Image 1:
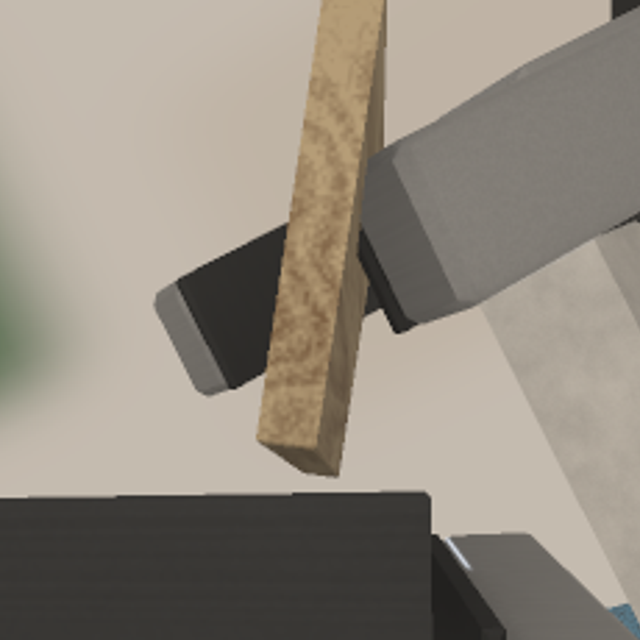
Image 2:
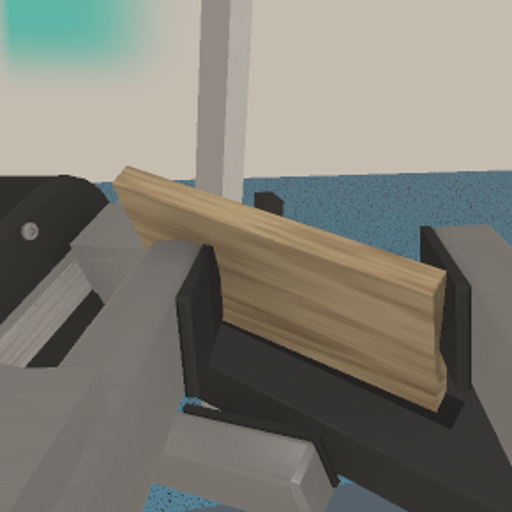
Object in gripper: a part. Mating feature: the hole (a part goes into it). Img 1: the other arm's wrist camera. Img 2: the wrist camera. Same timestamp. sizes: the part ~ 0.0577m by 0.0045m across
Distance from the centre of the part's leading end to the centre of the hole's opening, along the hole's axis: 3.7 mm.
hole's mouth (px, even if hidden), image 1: [290, 502]
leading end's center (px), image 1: [307, 464]
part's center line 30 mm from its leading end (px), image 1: [352, 165]
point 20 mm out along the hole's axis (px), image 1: [288, 306]
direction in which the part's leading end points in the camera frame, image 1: [-0.14, 0.99, 0.03]
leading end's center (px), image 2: [295, 339]
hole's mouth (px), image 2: [310, 348]
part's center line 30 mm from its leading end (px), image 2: [265, 244]
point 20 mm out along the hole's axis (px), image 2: [302, 278]
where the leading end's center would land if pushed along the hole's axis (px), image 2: [296, 352]
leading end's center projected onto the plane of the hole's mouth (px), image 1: [307, 501]
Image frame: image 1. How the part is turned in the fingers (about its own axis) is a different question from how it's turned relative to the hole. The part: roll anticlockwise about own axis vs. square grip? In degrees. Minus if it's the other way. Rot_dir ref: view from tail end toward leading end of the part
-30
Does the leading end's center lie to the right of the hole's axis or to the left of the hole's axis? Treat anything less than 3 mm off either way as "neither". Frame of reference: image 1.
neither
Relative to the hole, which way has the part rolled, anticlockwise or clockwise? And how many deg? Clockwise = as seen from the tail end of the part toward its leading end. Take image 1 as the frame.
anticlockwise, 1°
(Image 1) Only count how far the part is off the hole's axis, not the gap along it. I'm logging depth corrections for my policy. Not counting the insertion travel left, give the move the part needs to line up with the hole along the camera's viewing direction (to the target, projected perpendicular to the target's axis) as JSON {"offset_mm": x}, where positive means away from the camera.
{"offset_mm": 2.0}
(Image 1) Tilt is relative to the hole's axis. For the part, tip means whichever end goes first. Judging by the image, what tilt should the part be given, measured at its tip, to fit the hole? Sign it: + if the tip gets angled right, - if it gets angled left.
9°
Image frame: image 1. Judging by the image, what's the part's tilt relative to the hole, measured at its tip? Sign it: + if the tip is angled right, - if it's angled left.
-9°
